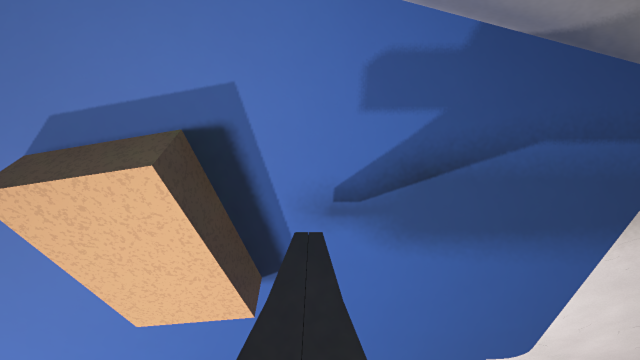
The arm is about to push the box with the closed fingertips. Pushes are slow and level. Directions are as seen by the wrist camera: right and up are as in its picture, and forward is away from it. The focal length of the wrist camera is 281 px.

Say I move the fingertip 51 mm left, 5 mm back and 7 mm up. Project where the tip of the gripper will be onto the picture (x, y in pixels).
(170, 220)

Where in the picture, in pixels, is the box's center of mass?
(154, 247)

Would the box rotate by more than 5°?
Yes.
